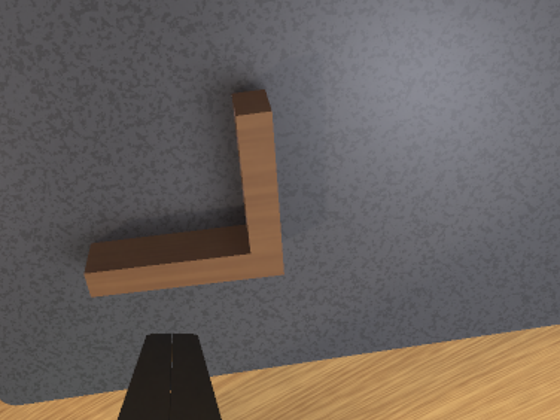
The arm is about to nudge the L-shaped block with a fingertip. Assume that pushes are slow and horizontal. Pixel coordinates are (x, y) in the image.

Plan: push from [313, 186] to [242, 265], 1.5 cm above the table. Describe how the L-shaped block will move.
It slides, and turns clockwise by about 15° (seen from above).
